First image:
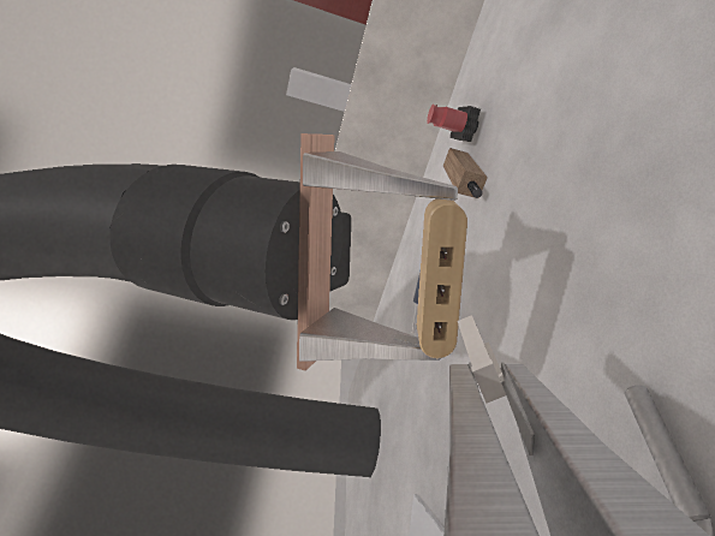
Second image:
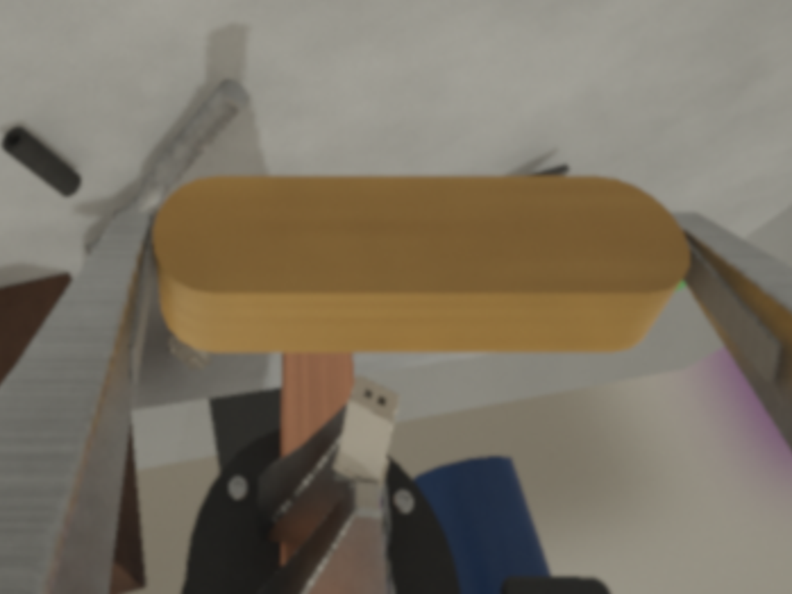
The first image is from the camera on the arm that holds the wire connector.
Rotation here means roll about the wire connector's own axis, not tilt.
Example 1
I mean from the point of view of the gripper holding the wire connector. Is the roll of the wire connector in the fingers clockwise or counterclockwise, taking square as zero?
counterclockwise
